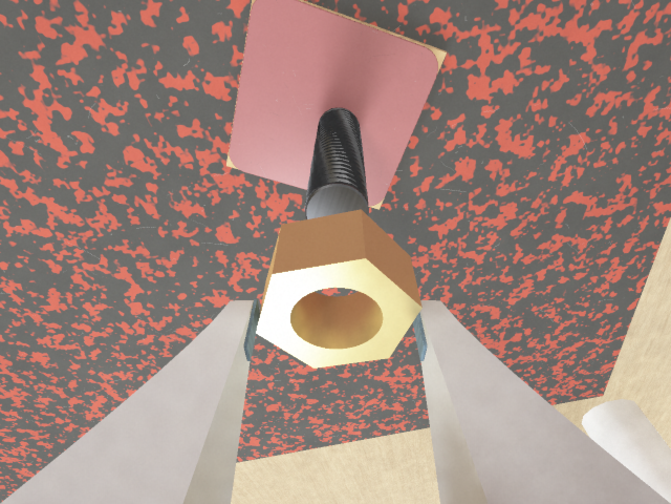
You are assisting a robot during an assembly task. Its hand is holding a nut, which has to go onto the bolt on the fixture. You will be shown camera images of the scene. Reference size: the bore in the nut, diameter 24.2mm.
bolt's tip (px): (336, 213)
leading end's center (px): (336, 268)
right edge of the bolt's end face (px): (367, 214)
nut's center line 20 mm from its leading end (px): (336, 319)
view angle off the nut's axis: 42°
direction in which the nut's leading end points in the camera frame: [0.00, -0.63, 0.77]
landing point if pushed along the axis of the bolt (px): (337, 218)
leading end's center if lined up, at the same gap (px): (335, 263)
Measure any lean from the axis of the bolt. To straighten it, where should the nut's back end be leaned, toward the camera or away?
It should be leaned toward the camera.
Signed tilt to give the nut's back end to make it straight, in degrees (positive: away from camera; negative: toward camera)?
-4°
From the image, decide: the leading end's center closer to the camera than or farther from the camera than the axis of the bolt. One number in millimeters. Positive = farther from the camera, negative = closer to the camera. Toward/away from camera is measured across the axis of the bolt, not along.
2.0
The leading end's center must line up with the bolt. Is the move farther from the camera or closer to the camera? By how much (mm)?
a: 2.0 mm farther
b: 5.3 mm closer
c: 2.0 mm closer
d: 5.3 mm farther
c
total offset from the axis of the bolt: 2.0 mm
